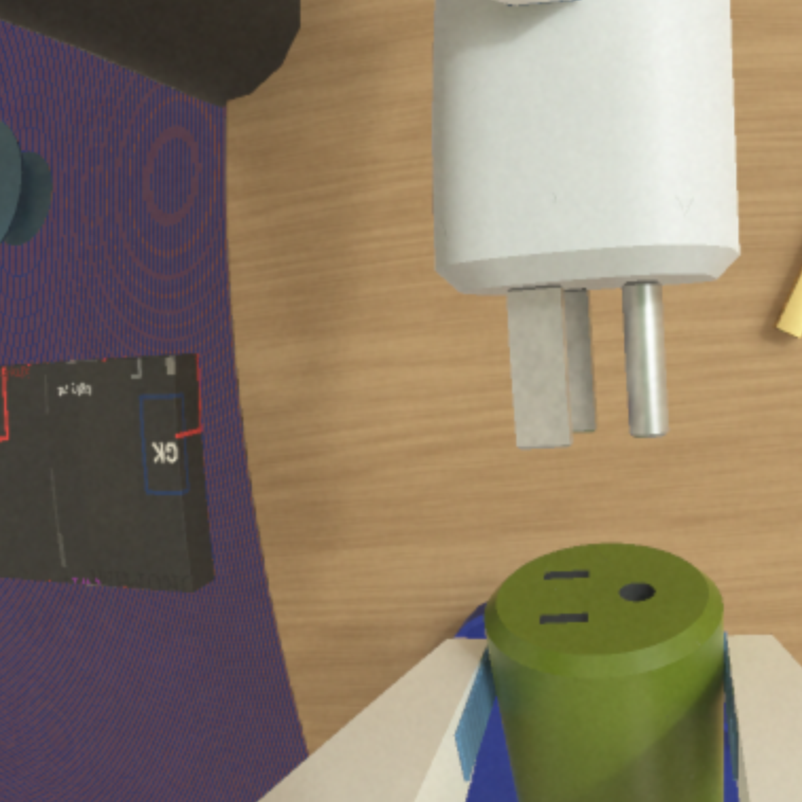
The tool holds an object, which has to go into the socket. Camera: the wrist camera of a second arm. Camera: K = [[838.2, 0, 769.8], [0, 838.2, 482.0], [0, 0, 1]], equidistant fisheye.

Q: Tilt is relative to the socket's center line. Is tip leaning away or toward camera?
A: toward
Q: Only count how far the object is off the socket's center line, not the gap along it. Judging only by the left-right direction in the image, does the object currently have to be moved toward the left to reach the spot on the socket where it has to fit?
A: Yes
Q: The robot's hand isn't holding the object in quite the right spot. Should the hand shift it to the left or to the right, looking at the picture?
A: It should shift it to the left.
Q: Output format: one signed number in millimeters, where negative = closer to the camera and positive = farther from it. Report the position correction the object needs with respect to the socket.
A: 16
